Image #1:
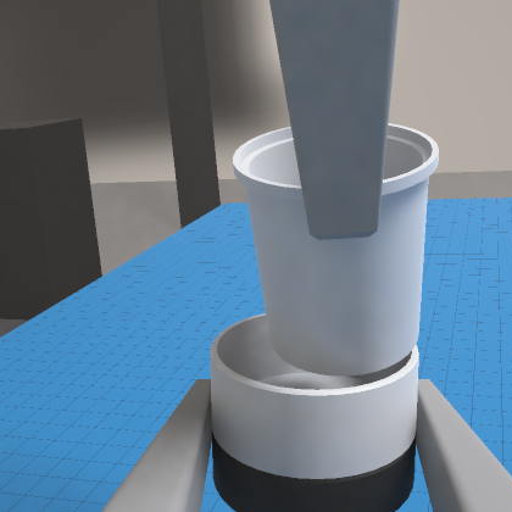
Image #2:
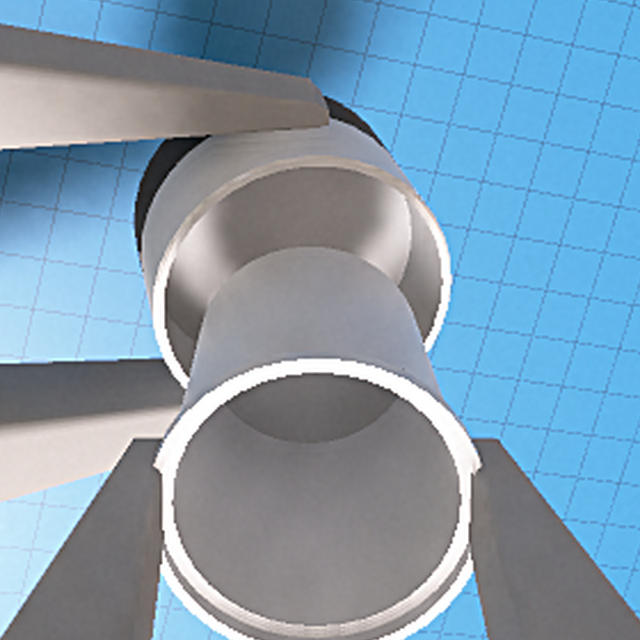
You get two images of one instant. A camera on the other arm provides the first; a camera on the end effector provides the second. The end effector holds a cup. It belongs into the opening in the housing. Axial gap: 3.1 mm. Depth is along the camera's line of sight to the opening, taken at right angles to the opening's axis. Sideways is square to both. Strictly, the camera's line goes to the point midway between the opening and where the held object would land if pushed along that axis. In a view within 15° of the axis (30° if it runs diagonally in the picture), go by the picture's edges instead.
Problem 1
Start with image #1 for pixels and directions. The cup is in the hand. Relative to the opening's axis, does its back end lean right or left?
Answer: left
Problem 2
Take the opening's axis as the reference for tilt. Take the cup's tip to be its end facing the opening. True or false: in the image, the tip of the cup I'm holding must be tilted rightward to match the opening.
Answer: False
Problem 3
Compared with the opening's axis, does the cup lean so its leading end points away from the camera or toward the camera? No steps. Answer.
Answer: away
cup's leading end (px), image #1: (343, 330)
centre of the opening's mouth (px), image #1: (313, 344)
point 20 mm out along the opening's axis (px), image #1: (314, 244)
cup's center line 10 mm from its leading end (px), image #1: (341, 284)
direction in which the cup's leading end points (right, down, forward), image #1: [0.07, 0.93, 0.37]
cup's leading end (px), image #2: (308, 348)
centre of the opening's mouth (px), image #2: (305, 298)
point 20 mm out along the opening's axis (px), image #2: (342, 381)
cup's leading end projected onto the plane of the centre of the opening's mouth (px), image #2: (303, 336)
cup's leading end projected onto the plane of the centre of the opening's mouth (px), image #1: (343, 345)
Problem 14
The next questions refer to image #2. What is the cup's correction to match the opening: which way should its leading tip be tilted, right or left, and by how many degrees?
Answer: Left, 9 degrees
